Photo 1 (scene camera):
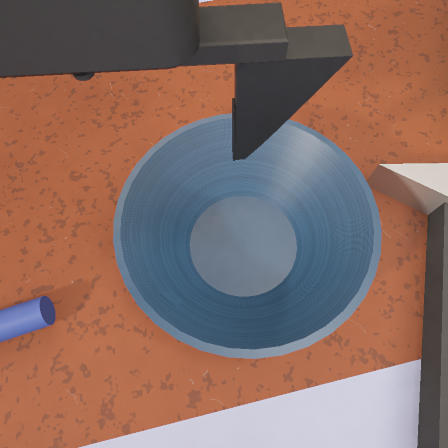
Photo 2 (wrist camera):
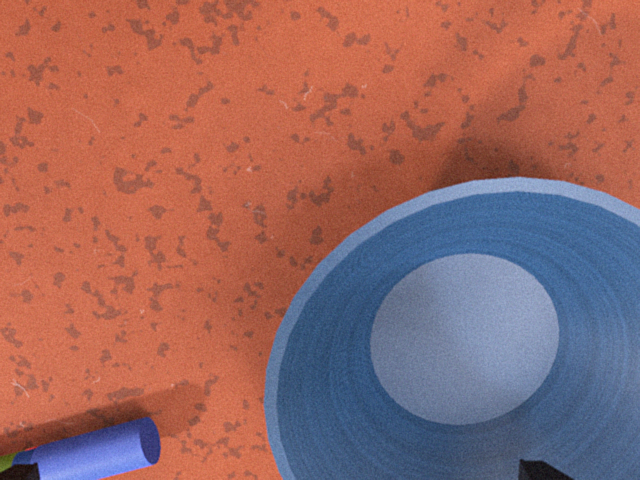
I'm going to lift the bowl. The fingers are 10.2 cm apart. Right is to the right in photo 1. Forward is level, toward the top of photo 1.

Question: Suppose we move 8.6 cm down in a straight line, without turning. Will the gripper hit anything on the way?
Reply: Yes.
